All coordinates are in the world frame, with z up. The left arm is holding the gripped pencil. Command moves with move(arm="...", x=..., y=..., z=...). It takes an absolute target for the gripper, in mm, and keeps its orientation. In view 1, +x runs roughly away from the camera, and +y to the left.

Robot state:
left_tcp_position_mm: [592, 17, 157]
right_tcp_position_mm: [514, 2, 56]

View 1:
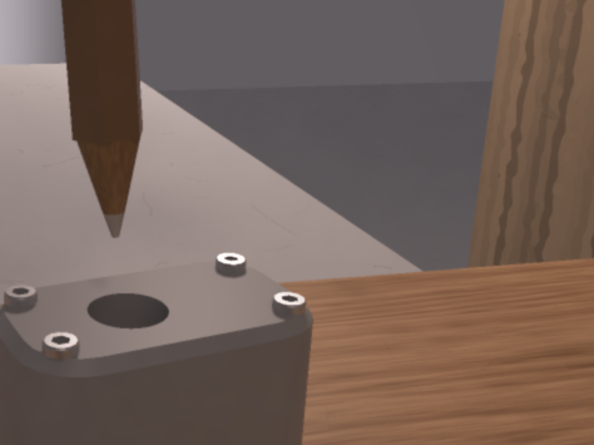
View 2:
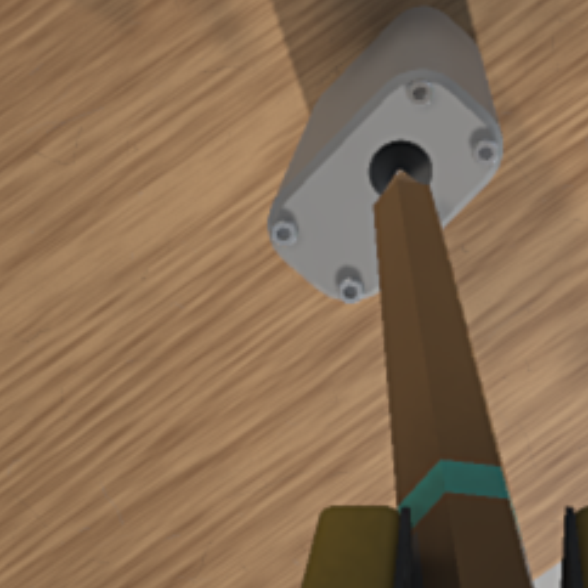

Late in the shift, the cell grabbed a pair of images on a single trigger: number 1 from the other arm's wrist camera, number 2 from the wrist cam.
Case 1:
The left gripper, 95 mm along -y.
move(arm="left", x=592, y=-78, z=157)

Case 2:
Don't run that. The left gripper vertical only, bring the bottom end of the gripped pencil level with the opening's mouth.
move(arm="left", x=592, y=17, z=143)
